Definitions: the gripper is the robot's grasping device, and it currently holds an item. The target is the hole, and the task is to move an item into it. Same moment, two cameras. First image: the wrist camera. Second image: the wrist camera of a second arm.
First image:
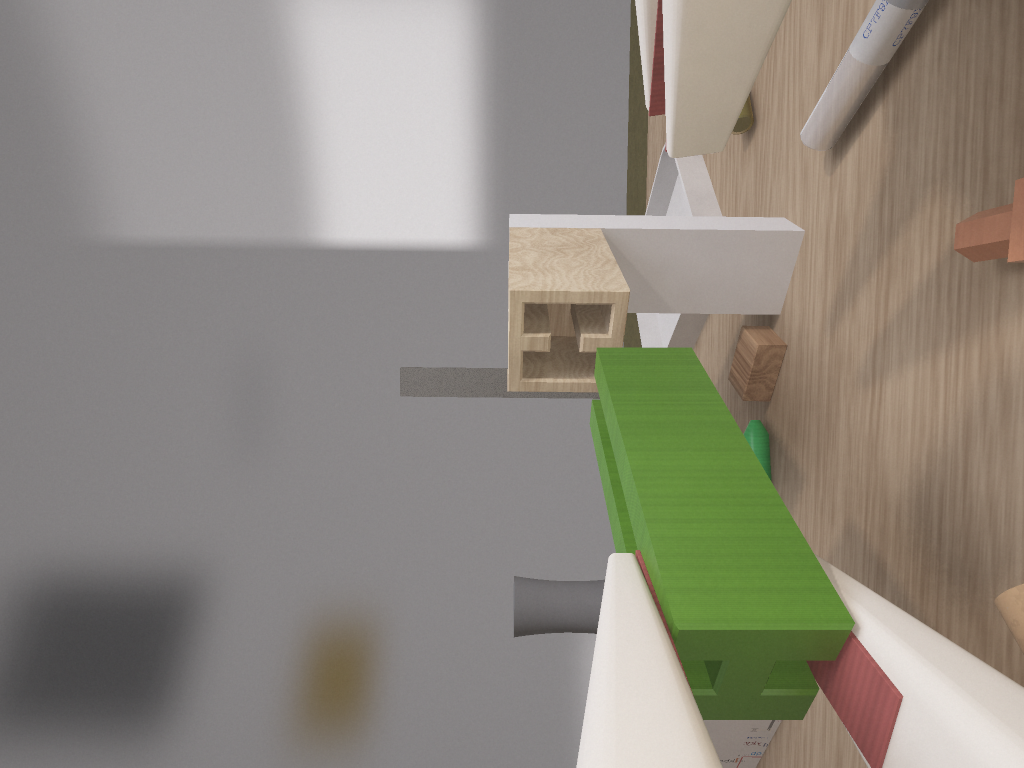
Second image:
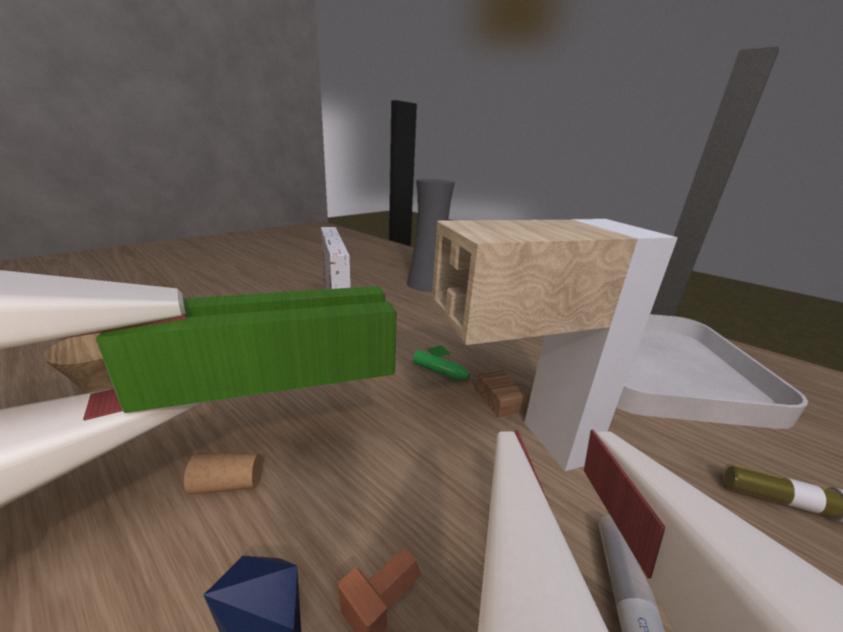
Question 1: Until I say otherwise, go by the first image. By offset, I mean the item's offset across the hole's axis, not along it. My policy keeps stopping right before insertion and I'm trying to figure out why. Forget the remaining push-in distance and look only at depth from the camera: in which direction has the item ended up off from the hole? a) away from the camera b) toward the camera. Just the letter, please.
a
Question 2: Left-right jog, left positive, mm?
20.0 mm
